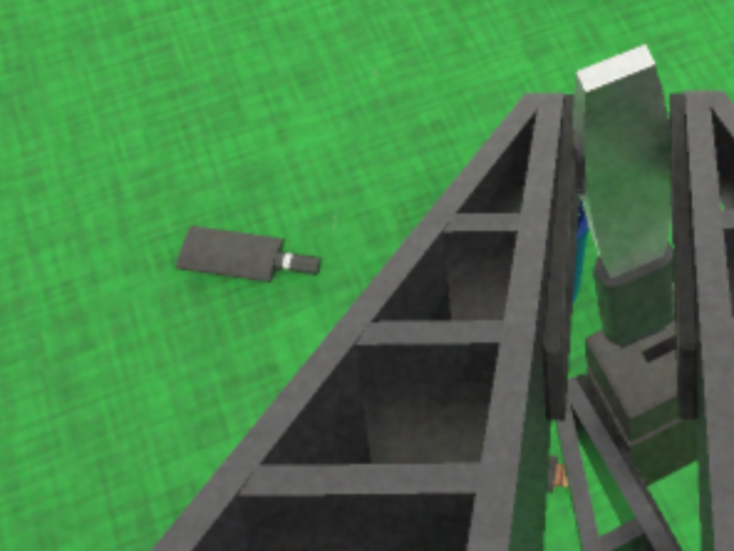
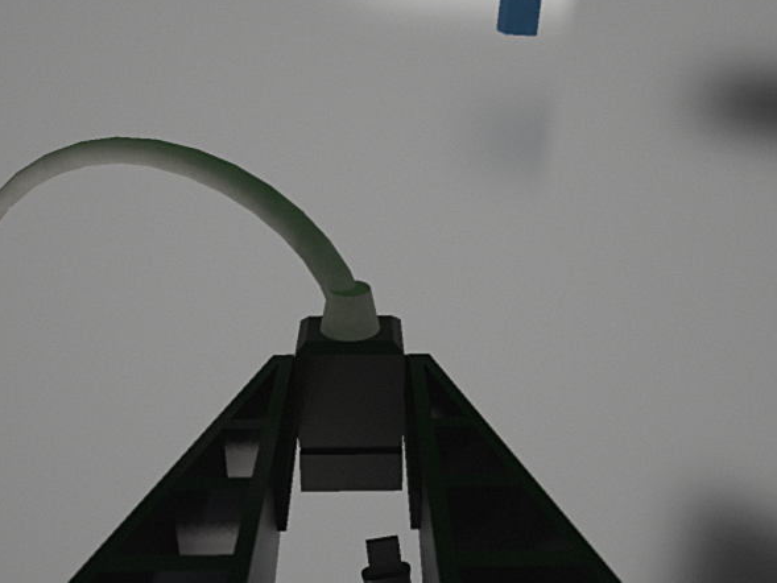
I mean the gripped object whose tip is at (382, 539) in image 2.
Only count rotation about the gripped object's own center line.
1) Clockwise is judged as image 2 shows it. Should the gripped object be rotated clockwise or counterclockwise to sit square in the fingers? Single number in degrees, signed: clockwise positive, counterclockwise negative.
-23
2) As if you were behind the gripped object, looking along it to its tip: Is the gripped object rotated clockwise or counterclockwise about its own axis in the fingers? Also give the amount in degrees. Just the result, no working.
Counterclockwise, 23°
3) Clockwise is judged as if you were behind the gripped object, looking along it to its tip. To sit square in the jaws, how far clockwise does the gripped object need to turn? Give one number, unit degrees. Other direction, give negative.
23
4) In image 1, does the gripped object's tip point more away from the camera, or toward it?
Away
